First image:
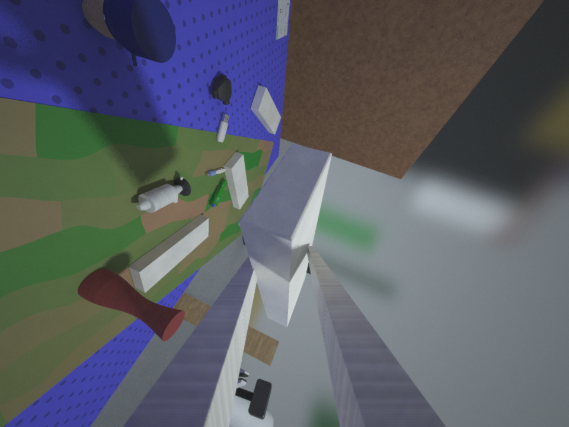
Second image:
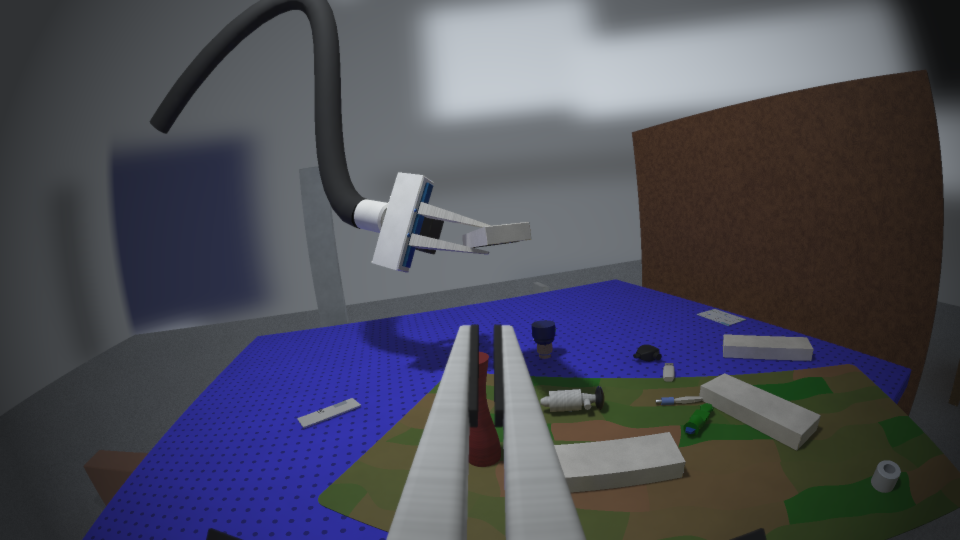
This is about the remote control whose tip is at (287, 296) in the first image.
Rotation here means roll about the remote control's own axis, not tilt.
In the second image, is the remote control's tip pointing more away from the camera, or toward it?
Toward

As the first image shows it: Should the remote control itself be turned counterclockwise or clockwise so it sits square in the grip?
Counterclockwise

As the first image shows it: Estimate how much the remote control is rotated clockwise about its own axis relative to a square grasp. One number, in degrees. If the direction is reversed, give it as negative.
23
